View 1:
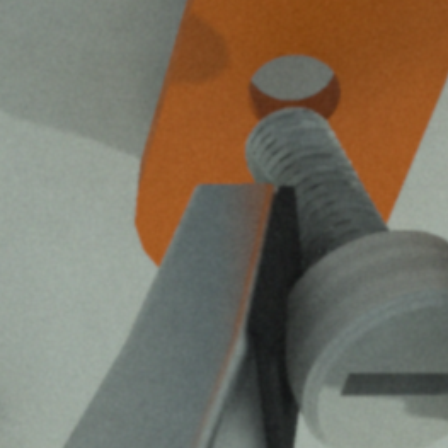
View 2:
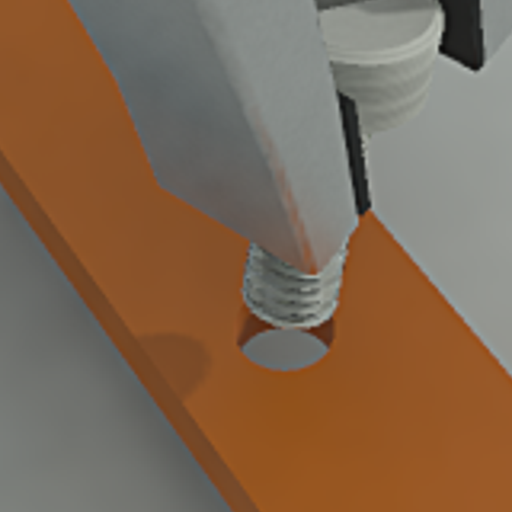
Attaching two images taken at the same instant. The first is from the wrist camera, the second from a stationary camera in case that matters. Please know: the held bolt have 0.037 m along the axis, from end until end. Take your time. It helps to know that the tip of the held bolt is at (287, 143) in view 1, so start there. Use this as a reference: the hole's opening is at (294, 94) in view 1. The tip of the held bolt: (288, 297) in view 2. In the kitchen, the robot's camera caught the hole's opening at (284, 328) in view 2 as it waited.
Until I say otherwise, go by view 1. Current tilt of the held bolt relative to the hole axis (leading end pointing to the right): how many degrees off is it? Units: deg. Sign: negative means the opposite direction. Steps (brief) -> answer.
Leading end at (287, 143)
30 mm back along its center line: (382, 325)
If it were straight, that would be at (300, 340)
The difference has a component of 82.8 px to the right
At about 11.28 px/mm, that's 82.8 / 11.28 = 7.3 mm
Its rear end leans asin(7.3 / 30) = 14° that way, so its leading end points to the left
=> -14
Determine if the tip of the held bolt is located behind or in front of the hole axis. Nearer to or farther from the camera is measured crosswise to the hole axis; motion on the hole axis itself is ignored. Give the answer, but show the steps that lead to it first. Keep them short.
View 1: leading end at (287, 143), hole at (294, 94)
View 2: leading end at (288, 297), hole at (284, 328)
Let g be the gap along the axis, d the offset away from view 1's camera, and s the offset to the right in view 1
s ≈ -1.1 mm
In view 1 it looks 5.3 mm out along the axis: 0.55 g + 0.84 d + 0.01 s = 5.3
In view 2 it looks 3.0 mm out along the axis: 0.61 g - 0.49 d + 0.63 s = 3.0
Solving: g = 7.3 mm, d = 1.5 mm
=> Behind
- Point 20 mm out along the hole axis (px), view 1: (303, 204)
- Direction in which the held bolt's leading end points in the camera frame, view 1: [-0.39, -0.49, 0.78]
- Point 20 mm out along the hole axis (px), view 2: (282, 202)
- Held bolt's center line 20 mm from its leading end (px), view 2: (318, 141)
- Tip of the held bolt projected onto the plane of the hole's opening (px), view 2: (288, 342)
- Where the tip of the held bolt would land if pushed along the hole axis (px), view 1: (284, 106)
